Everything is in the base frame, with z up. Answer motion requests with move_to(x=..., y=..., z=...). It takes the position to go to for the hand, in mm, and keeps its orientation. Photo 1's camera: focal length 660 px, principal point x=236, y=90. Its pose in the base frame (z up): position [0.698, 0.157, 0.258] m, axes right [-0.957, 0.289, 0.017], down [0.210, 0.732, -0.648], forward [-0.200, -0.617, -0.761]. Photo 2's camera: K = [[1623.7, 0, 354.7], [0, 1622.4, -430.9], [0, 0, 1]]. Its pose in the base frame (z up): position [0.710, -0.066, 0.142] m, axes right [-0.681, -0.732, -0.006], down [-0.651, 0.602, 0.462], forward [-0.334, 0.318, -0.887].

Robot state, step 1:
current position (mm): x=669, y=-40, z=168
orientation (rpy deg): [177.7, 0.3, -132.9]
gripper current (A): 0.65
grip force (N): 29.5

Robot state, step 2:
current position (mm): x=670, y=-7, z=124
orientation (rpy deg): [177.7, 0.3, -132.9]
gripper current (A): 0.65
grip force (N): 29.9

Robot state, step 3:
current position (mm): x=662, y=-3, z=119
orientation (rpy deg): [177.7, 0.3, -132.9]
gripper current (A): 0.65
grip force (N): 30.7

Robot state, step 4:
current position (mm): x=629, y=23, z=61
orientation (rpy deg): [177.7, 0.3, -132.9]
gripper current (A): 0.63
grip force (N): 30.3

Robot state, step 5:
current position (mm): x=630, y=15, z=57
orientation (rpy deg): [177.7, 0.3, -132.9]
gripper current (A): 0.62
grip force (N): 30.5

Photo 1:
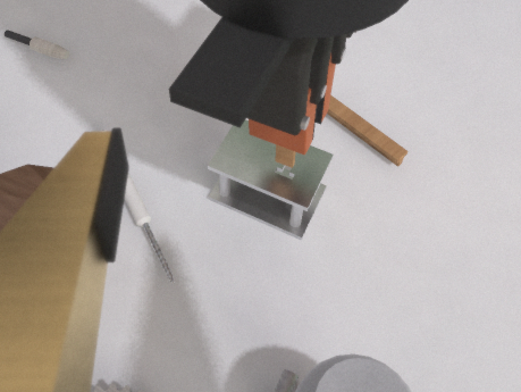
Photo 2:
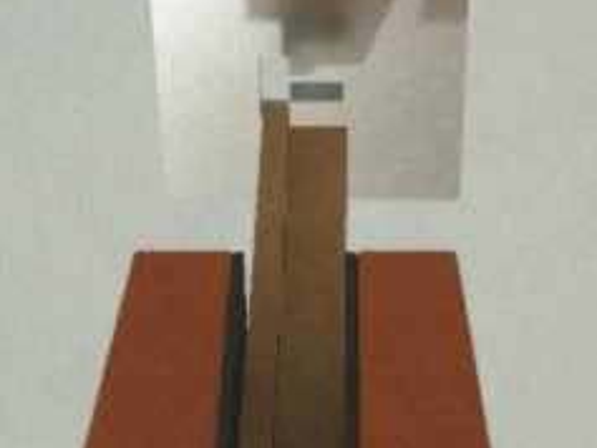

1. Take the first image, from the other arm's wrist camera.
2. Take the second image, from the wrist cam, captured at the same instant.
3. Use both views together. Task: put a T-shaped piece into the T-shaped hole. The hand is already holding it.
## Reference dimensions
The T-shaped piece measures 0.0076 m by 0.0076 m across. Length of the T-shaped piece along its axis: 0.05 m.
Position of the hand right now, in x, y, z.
x=630, y=15, z=57
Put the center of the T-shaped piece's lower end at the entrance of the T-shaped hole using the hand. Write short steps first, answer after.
Now at x=630, y=15, z=57
Move by x=0, y=1, z=-6
x: 630 + 0 = 630
y: 15 + 1 = 16
z: 57 - 6 = 51
So: move_to(x=630, y=16, z=51)
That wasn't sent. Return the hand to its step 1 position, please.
move_to(x=669, y=-40, z=168)
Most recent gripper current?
0.62 A
